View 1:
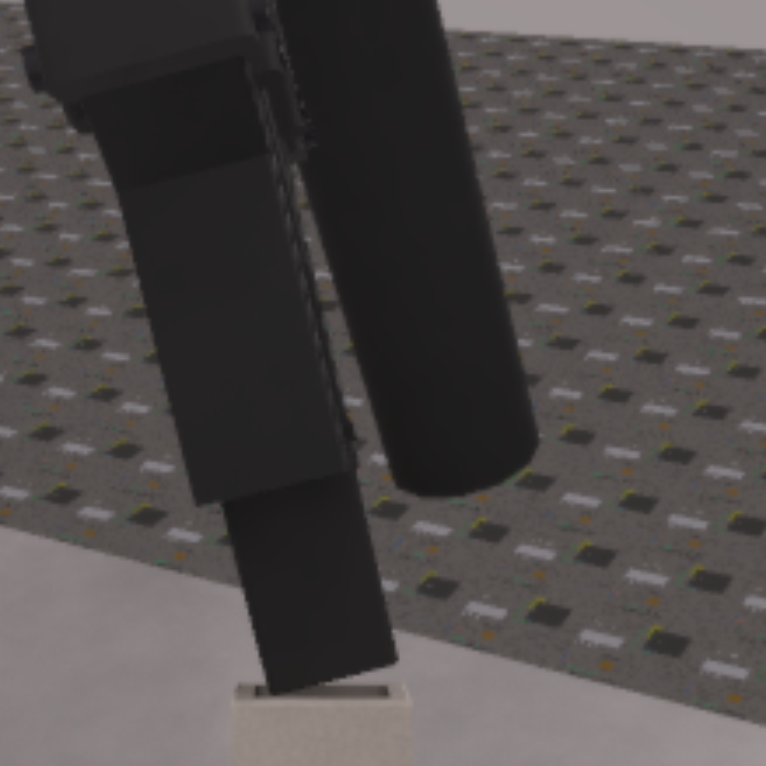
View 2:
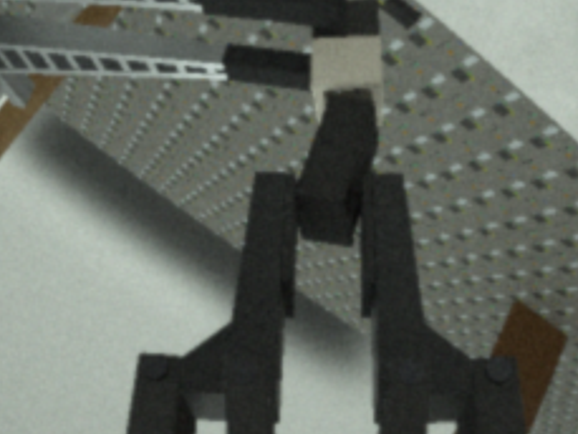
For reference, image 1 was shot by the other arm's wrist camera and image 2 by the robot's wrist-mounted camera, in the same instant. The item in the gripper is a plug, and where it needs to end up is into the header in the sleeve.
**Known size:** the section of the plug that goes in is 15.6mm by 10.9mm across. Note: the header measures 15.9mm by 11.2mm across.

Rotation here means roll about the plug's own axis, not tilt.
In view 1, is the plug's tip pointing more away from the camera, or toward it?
away
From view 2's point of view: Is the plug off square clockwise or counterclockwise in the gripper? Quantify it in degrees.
8 degrees counterclockwise
